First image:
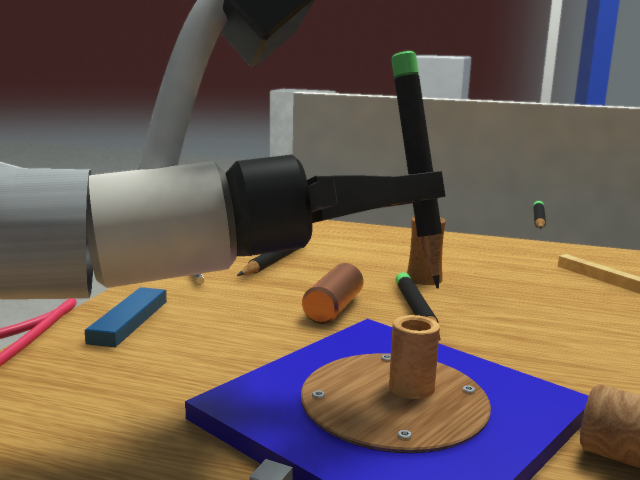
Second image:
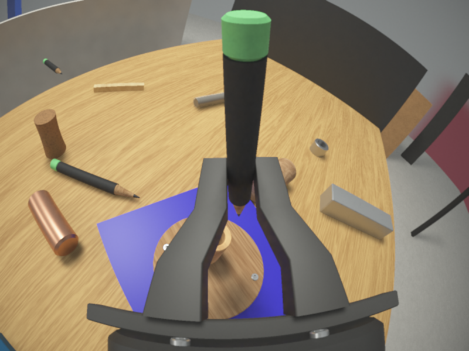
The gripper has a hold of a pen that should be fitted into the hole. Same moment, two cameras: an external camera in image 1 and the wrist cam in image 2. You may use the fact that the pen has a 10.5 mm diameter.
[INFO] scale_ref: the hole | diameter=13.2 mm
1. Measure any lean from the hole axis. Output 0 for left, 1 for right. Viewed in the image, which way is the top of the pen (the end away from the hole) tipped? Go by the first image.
0
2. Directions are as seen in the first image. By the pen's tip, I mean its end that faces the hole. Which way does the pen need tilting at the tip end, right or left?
Left
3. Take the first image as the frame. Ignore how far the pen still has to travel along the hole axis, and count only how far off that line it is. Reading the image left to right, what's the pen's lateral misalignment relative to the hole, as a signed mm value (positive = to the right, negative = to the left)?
+8.0 mm
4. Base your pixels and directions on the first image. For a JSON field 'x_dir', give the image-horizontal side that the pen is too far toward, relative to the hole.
right
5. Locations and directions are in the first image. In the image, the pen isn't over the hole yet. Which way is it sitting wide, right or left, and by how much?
Right, 8.0 mm
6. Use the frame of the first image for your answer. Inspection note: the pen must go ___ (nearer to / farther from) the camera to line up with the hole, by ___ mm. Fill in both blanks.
Farther from, 5.8 mm
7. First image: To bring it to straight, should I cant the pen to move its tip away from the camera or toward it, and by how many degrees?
Tip away from the camera, 14°
